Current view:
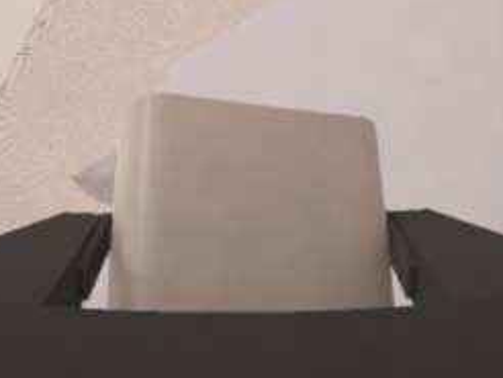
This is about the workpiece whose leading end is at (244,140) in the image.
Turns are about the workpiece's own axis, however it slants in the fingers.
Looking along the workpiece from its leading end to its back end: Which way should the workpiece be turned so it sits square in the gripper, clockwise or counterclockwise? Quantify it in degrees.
16.4° clockwise
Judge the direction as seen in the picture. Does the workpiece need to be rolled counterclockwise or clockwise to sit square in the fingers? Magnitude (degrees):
16.4° counterclockwise
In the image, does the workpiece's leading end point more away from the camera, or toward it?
away
